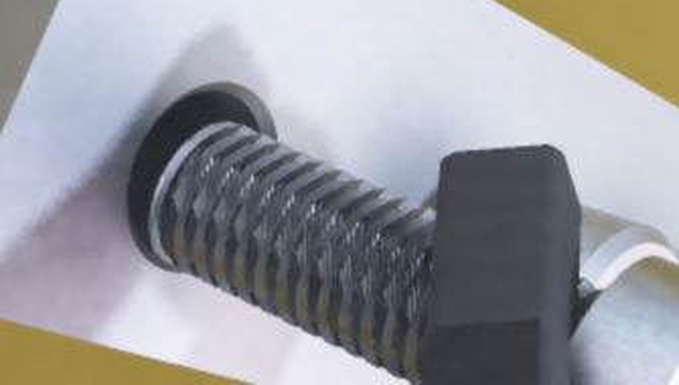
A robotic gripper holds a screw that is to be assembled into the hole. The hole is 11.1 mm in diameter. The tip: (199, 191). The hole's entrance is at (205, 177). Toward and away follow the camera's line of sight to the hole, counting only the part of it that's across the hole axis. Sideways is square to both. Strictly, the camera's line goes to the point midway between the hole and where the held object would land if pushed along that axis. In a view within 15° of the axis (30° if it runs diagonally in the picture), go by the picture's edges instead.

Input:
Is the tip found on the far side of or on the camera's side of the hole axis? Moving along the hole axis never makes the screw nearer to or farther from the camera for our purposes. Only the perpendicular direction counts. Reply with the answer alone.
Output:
Camera's side

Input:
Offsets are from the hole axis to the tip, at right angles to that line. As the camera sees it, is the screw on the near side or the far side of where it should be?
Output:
the near side

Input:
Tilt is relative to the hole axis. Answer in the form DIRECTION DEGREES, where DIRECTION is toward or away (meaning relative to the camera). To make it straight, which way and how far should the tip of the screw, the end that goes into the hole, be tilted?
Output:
away 11

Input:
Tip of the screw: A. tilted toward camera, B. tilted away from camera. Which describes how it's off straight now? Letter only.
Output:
A

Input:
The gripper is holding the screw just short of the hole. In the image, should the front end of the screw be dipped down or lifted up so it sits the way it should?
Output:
down

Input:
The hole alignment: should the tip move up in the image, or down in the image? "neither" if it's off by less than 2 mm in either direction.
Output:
neither
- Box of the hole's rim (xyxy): [136, 93, 269, 261]
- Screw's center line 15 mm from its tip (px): (388, 280)
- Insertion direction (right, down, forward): [-0.80, -0.17, 0.57]
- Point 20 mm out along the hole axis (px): (434, 263)
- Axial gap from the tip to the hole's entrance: 1.0 mm
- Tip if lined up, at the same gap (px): (216, 181)
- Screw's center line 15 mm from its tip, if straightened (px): (369, 256)
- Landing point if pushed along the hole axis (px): (188, 187)
